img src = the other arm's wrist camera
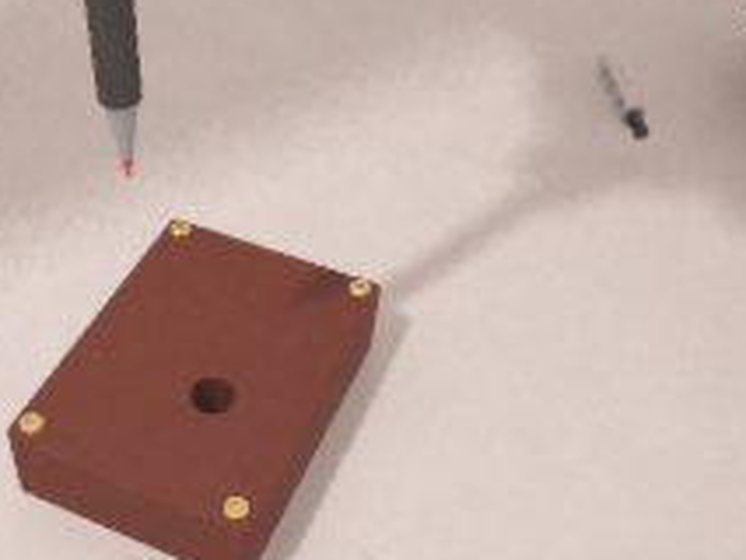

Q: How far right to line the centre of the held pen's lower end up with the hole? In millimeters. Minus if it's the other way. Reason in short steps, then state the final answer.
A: Lower end at [128, 176], hole at [212, 395]
Gap along the axis ≈ 71.4 mm
Pushed straight in, it lands at [144, 394]
Its miss has a component of 68.0 px left
Scale that way ≈ 3.82 px/mm
Offset = 68.0 / 3.82 = 17.8 mm
Answer: 17.8
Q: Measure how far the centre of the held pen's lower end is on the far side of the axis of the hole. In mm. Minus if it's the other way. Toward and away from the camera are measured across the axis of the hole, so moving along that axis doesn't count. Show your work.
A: Lower end at [128, 176], hole at [212, 395]
Gap along the axis ≈ 71.4 mm
Pushed straight in, it lands at [144, 394]
Its miss has a component of 3.5 px away from the camera
Scale that way ≈ 2.94 px/mm
Offset = 3.5 / 2.94 = 1.2 mm
Answer: 1.2
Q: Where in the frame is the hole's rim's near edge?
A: [214, 414]
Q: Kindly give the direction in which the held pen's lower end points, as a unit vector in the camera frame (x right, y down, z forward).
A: [0.04, 0.66, 0.75]
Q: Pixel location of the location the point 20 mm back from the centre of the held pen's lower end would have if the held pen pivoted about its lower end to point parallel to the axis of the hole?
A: [122, 94]
